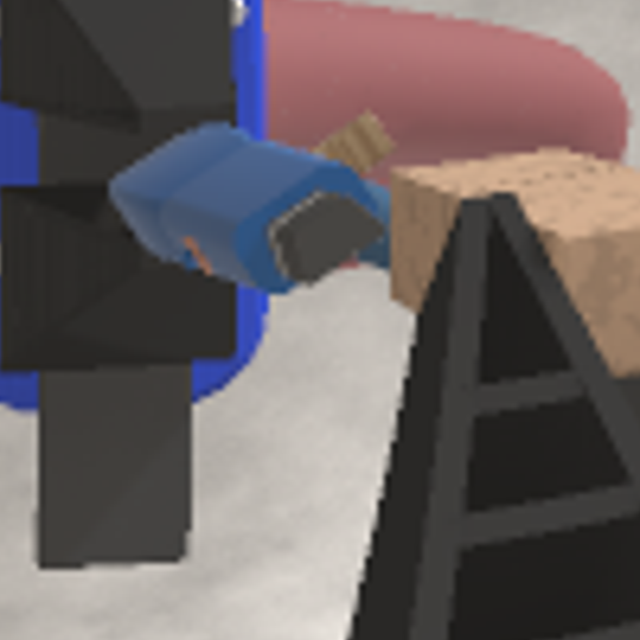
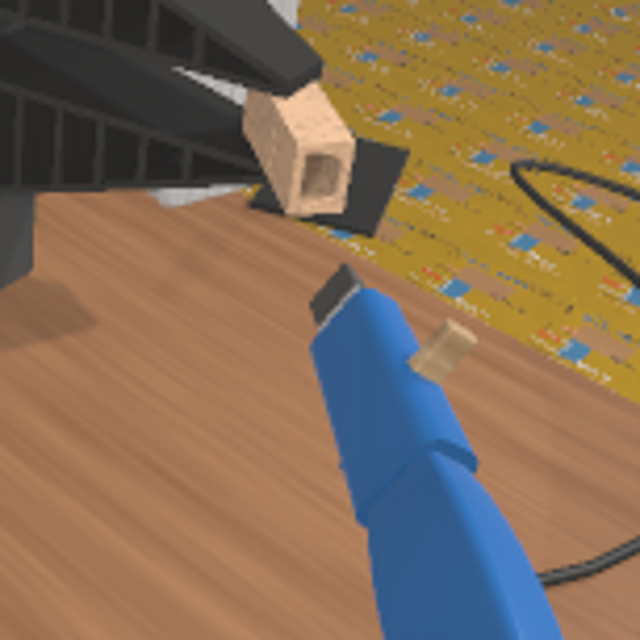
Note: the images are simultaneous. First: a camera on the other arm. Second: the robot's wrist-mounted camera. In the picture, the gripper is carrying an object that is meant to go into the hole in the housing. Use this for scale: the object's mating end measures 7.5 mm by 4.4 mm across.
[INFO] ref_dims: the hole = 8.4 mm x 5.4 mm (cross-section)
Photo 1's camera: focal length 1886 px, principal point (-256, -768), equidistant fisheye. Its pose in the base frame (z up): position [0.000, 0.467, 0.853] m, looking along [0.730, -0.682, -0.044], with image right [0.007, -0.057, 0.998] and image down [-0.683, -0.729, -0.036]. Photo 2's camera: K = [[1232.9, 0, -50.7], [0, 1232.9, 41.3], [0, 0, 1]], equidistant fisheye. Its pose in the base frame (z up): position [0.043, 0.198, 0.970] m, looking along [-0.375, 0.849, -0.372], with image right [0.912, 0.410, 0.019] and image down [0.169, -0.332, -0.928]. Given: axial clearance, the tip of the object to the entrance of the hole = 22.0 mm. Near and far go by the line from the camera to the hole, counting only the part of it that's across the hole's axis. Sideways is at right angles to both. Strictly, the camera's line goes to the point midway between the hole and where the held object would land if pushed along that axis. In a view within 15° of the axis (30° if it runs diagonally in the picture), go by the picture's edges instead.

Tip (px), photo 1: (334, 237)
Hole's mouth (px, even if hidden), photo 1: (476, 224)
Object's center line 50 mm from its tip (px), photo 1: (205, 195)
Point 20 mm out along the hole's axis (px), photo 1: (376, 183)
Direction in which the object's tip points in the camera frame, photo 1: [-0.04, -0.42, -0.90]
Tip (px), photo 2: (338, 289)
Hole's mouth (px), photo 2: (321, 179)
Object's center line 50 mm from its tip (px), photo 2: (451, 584)
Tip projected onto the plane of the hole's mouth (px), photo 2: (290, 196)
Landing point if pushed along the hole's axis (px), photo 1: (438, 292)
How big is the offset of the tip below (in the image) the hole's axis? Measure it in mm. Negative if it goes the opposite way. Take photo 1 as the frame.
4.9
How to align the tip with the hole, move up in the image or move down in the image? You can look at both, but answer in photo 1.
Up
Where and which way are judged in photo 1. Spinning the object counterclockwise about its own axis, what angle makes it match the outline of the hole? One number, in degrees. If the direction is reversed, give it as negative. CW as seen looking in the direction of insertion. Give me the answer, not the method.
31.0
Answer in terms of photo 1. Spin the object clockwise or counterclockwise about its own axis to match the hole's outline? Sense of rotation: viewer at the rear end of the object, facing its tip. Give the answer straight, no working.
Counterclockwise
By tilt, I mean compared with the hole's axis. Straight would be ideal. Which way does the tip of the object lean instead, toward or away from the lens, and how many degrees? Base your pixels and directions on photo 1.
Toward the lens, 4.7°
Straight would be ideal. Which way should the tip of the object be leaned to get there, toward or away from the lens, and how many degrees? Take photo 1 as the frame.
Away from the lens, 4.7°
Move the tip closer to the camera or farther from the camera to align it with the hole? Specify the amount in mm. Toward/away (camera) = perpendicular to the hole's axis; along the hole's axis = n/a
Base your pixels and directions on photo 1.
Farther, 0.1 mm
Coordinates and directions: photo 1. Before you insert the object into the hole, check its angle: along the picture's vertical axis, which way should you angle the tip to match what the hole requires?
Down
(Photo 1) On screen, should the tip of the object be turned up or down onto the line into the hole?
down
